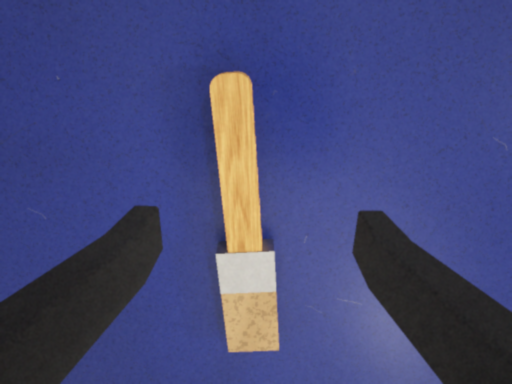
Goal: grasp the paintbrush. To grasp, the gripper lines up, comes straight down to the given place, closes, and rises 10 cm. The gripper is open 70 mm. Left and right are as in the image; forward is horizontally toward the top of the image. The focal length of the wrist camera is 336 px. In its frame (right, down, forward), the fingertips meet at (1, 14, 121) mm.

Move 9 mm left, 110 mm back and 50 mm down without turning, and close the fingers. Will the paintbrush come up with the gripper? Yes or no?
Yes

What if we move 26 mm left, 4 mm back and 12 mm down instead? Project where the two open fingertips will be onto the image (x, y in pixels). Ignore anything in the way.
(106, 223) and (281, 227)

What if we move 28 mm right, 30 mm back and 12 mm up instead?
(237, 320) and (431, 325)

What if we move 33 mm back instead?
(170, 302) and (345, 306)

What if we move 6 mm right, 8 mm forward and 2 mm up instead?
(173, 210) and (375, 215)
